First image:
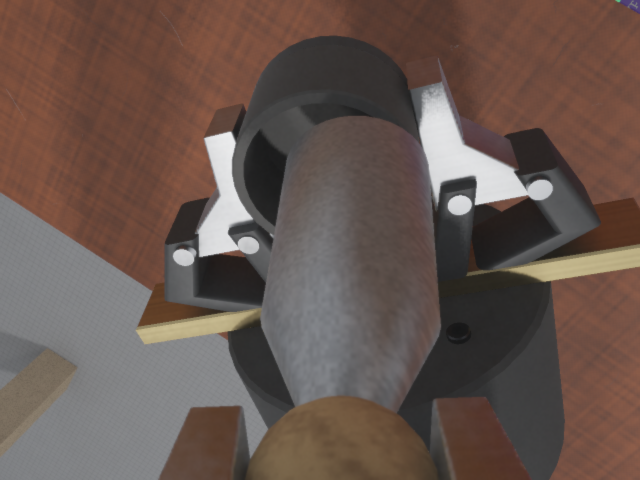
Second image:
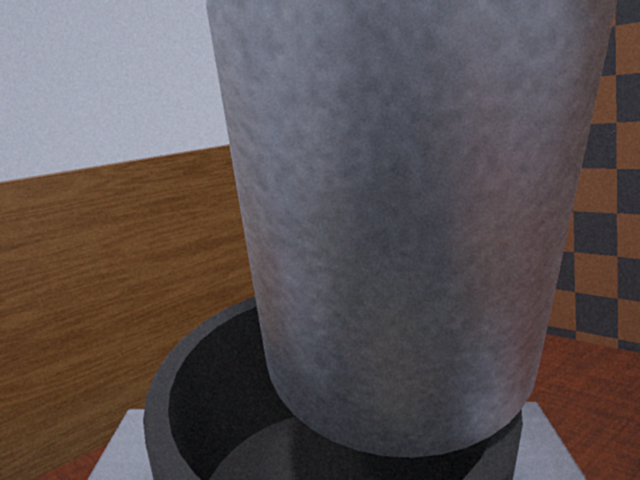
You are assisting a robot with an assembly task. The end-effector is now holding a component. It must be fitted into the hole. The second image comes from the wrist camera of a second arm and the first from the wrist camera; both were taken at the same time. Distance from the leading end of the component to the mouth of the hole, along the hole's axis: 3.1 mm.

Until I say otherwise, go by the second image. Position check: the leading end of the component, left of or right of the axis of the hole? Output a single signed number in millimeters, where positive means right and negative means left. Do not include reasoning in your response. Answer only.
6.1
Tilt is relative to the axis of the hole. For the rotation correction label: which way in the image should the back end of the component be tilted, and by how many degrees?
Right, 2°
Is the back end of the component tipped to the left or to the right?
left
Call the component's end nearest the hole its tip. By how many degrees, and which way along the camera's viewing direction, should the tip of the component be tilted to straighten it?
8° toward the camera
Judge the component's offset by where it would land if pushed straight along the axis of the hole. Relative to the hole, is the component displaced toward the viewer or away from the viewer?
Away from the viewer
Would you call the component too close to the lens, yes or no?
No
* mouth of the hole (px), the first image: (325, 179)
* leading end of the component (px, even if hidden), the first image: (356, 173)
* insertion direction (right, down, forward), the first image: [0.07, -0.62, 0.78]
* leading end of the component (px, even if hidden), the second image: (398, 344)
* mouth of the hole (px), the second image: (331, 383)
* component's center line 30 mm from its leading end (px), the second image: (403, 14)
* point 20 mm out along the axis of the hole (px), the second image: (327, 185)
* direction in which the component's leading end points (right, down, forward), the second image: [0.06, 0.80, 0.60]
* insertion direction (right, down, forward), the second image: [0.02, 0.87, 0.49]
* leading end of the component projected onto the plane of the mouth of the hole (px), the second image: (397, 369)
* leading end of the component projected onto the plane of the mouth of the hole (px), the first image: (357, 163)
